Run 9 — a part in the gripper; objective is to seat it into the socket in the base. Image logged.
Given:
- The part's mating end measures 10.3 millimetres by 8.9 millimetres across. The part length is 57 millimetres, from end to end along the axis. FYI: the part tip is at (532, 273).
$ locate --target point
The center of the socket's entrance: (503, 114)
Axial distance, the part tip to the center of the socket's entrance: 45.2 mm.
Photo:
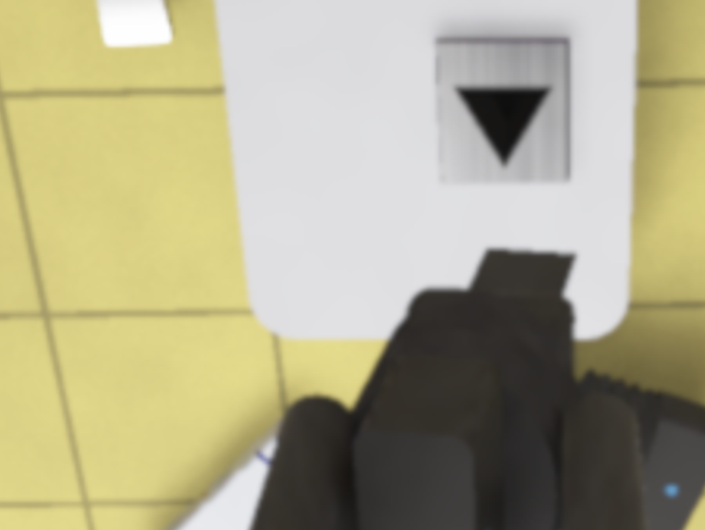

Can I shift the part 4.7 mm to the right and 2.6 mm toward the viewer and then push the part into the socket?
No. That move goes the wrong way. Tilt the part's rear end 9° to the right, pivoting on its tip. Shift the part 4.7 mm to the left and 2.6 mm toward the viewer. Then push it straight in.
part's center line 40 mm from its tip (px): (461, 461)
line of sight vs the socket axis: 19°
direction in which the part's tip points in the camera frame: [0.15, -0.49, 0.86]
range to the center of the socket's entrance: 20.6 cm
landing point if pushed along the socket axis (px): (536, 134)
